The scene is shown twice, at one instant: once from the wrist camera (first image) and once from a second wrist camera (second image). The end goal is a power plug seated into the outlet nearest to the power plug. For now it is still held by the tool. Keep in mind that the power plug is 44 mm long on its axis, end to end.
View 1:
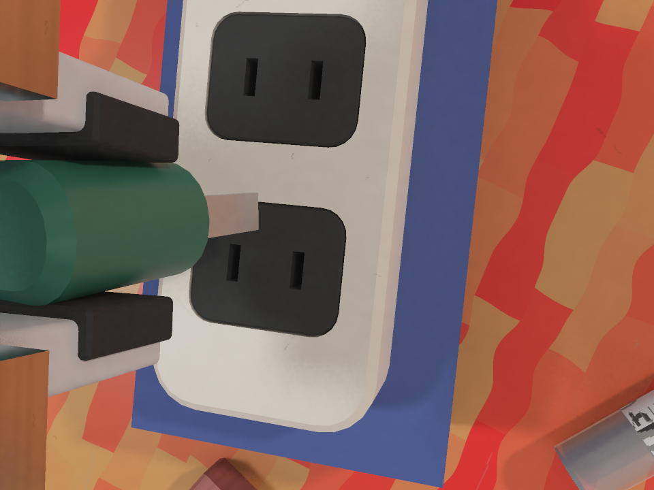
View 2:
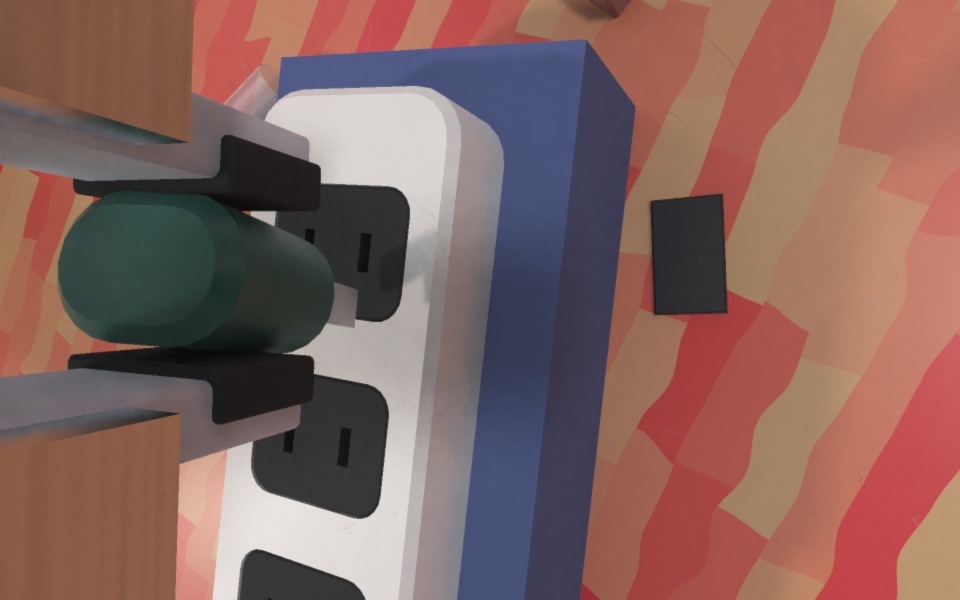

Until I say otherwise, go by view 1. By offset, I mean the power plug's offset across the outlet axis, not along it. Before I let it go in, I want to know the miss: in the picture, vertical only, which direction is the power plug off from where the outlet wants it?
Up
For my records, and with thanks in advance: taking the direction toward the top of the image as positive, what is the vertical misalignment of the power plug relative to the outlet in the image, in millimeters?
+11 mm
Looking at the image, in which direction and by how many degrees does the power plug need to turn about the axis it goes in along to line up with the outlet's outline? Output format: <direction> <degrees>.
clockwise 4
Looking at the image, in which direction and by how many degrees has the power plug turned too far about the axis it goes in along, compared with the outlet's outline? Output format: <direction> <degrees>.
counterclockwise 4
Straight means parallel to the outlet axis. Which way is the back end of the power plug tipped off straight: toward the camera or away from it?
The back end is tipped away from the camera.
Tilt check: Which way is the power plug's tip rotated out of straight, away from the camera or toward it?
The tip is rotated 14° toward the camera.
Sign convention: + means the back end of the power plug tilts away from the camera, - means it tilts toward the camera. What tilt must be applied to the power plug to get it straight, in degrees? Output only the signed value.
-14
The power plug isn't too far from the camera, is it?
Yes, it is.
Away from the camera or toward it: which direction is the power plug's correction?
Toward the camera.
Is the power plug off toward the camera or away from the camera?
away from the camera
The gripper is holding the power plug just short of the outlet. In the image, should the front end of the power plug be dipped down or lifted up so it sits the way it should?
down
